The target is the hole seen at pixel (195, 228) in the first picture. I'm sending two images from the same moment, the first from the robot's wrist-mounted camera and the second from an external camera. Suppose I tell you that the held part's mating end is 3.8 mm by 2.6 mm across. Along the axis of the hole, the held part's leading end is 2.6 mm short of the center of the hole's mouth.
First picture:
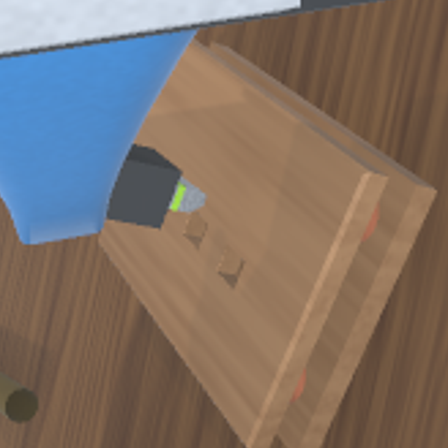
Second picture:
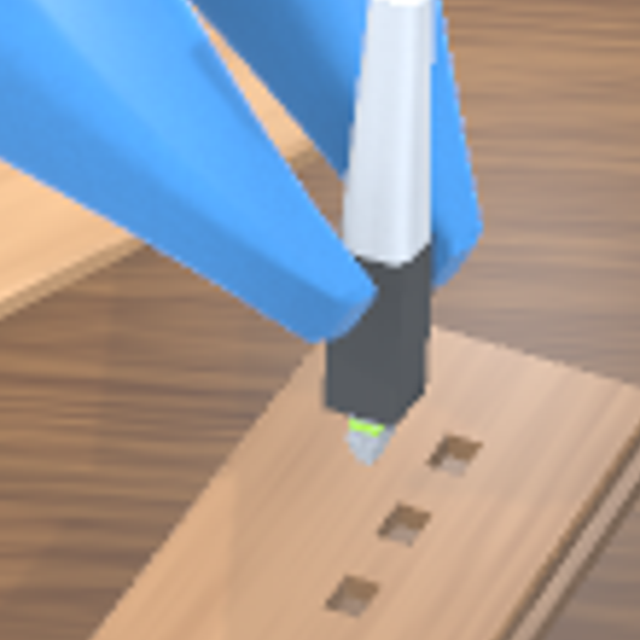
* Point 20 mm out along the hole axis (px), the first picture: (20, 190)
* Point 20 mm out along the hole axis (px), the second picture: (408, 326)

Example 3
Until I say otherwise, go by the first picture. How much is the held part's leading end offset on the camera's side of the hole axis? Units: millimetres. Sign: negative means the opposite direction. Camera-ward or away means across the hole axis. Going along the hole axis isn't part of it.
4.6

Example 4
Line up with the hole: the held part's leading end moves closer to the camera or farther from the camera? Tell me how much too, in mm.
Farther, 4.6 mm

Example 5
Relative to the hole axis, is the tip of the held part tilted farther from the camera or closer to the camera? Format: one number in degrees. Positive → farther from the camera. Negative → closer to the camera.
7

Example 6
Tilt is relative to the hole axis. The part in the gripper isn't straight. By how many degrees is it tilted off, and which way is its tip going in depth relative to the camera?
7°, tip away from the camera
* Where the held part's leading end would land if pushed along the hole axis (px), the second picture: (369, 483)

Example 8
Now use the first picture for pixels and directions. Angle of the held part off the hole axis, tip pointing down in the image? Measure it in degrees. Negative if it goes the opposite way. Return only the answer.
-1
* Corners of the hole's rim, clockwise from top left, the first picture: (192, 208), (207, 224), (197, 250), (182, 233)
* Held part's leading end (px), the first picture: (201, 197)
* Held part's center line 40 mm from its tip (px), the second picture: (399, 15)

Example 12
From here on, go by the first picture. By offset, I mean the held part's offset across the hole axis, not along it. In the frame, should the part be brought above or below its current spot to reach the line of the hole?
Below

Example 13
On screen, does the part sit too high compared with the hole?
Yes
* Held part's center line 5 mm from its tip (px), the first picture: (161, 189)

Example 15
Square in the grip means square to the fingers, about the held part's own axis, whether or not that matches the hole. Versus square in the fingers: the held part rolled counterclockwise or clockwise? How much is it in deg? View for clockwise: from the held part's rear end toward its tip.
Can't tell exactly from this view: probably between 6° clockwise and 28° counterclockwise. I'd look again from closer, or from another side.
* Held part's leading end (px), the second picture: (370, 458)
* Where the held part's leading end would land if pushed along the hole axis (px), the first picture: (222, 202)

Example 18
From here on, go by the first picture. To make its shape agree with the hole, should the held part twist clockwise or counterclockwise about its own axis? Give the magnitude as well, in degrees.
Hard to tell from this view: probably between 27° clockwise and 7° counterclockwise. A closer look or another angle would help.
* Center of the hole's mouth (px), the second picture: (404, 524)

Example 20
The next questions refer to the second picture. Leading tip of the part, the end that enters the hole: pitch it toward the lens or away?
Away

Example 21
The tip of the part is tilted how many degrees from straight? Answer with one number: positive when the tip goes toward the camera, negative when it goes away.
+7°
